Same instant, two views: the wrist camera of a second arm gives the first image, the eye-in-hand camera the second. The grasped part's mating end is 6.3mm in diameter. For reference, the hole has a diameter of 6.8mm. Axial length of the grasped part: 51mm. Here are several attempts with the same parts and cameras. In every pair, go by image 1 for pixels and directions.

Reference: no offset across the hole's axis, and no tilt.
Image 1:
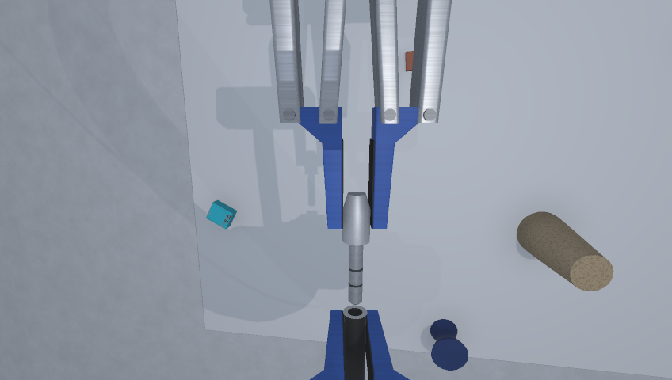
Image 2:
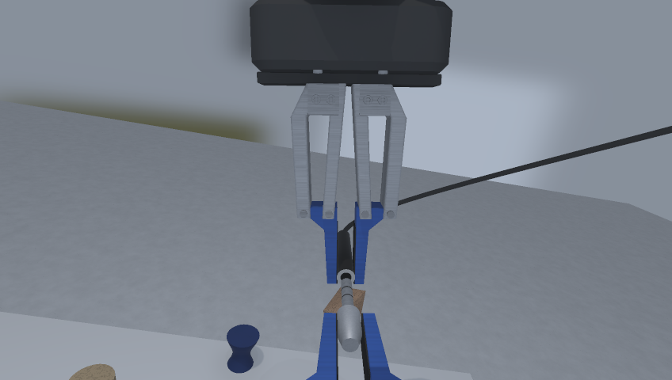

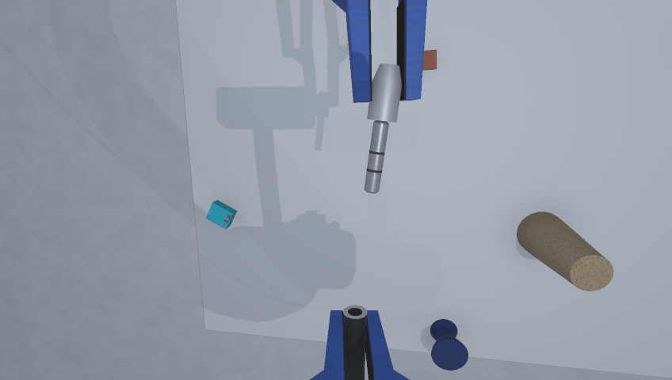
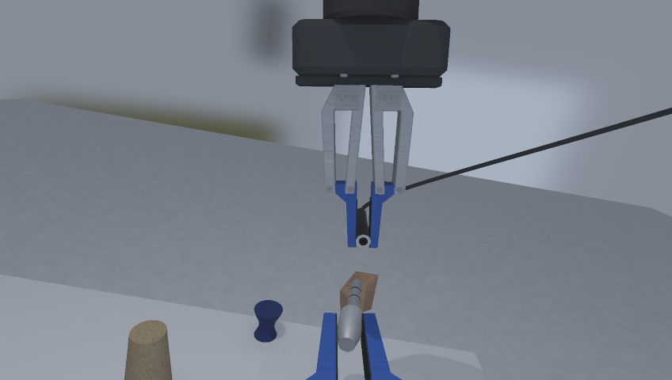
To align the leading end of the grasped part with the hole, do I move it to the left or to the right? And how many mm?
Left, 6.1 mm
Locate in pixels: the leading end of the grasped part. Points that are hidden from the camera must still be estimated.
[371, 192]
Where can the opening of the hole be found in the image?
[355, 311]

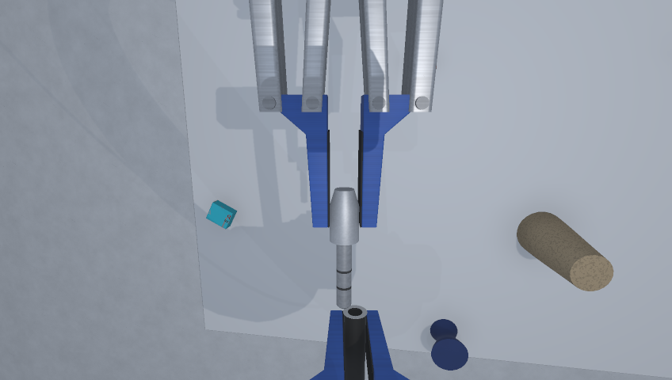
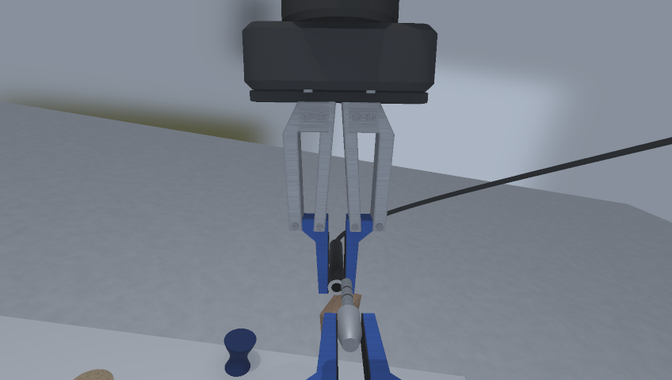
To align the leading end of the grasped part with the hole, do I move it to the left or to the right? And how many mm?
Right, 5.0 mm
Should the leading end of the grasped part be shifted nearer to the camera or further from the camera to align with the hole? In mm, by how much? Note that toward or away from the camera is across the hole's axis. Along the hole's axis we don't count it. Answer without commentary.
Further, 10.2 mm
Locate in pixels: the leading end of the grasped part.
[343, 306]
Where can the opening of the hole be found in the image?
[355, 311]

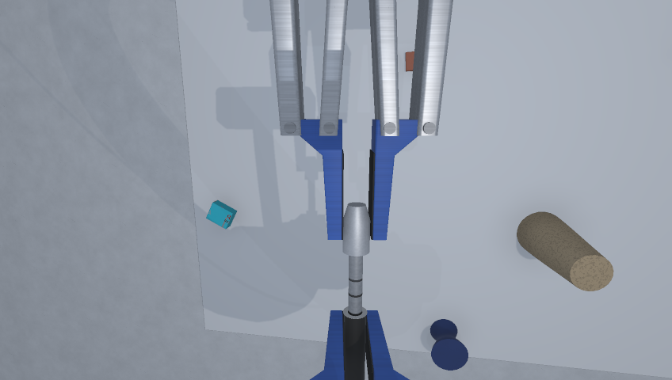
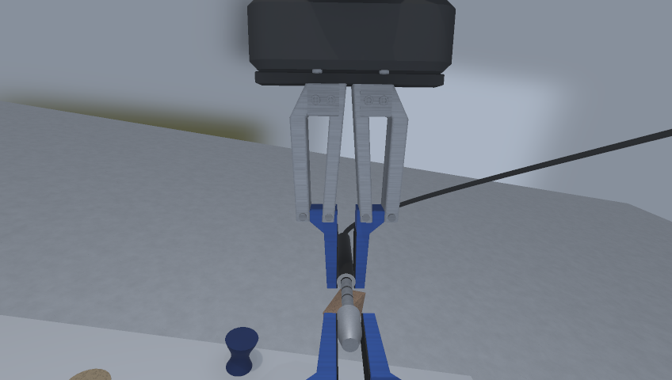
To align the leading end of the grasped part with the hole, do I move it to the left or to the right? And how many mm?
0.0 mm
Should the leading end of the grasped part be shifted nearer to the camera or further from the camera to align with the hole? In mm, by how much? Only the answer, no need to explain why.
0.0 mm
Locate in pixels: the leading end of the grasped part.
[355, 311]
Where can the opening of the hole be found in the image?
[355, 311]
